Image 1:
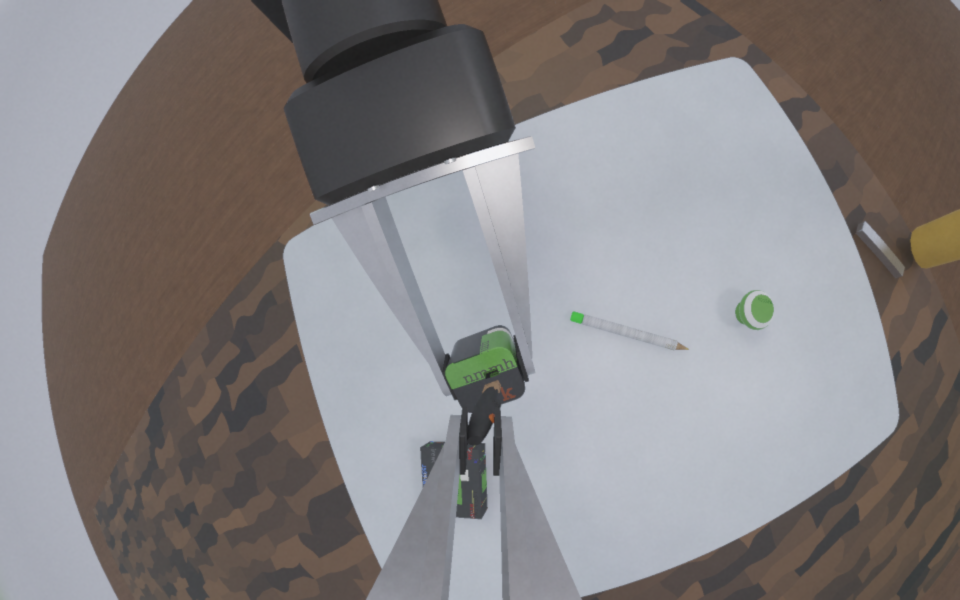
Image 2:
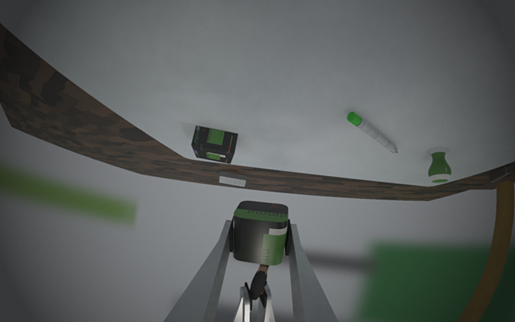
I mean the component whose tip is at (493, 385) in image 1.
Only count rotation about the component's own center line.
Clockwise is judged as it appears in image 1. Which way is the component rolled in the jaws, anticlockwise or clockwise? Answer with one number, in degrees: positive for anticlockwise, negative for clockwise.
30
